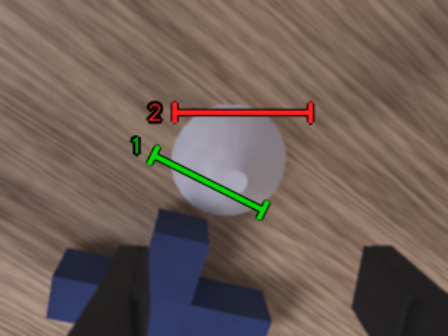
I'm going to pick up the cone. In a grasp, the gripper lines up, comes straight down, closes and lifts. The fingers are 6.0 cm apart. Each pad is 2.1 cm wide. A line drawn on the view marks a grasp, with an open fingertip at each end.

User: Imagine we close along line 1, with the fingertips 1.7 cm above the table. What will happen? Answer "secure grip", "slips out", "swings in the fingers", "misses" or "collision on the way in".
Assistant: slips out
